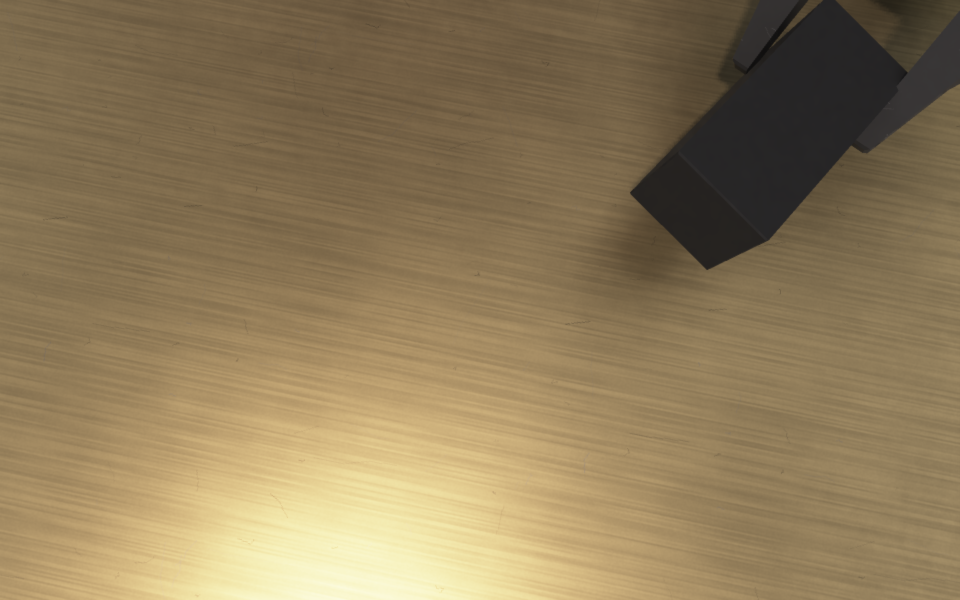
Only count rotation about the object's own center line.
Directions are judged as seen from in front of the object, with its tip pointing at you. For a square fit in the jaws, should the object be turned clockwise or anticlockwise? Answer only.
Anticlockwise

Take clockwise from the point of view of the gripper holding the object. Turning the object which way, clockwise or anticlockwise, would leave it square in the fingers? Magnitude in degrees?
16.0° clockwise

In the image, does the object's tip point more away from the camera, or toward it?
Toward

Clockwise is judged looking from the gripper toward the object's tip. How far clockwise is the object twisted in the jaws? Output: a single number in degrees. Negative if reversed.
-16.0

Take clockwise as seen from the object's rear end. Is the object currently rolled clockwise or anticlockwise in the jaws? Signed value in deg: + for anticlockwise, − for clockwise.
16.0
